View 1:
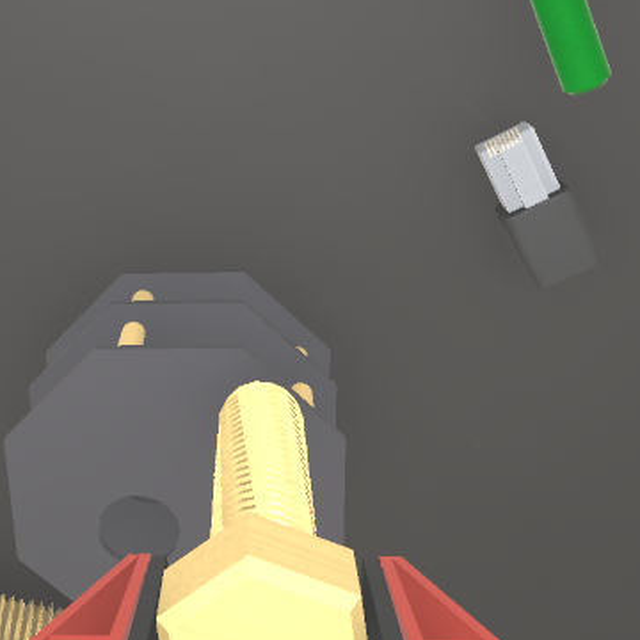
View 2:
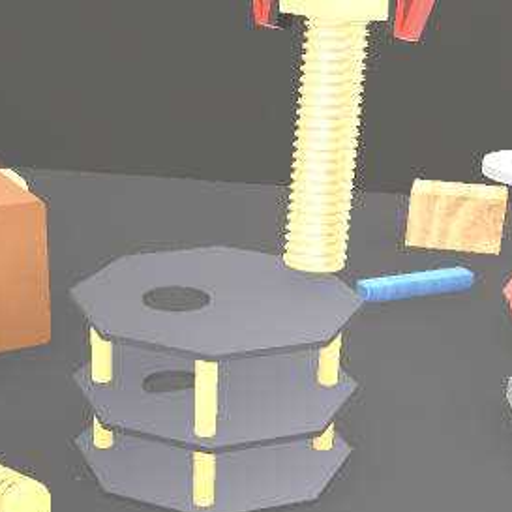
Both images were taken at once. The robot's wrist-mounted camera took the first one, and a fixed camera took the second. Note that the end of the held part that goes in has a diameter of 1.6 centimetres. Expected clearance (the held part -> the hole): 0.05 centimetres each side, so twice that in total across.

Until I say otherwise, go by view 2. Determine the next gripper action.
Swing the held part's tail end 4 deg to the near side, pivoting on its tip. Move the held part 34 mm left and 17 mm to the near side. Then slide it straight in.
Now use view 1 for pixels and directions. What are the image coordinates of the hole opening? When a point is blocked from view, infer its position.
(138, 531)
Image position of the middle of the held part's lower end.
(261, 418)
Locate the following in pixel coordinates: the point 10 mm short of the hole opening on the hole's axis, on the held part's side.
(133, 561)
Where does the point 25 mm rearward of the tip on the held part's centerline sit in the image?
(262, 481)
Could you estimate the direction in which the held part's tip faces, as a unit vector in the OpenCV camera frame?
[0.06, -0.28, 0.96]
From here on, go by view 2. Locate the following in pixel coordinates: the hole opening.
(175, 298)
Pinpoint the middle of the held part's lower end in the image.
(314, 264)
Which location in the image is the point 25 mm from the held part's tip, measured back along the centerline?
(323, 165)
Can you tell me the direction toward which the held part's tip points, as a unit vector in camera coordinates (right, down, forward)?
[-0.05, 0.91, 0.42]
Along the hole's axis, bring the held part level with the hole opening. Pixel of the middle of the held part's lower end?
(312, 279)
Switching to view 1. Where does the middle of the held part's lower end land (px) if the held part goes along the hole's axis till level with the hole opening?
(260, 408)
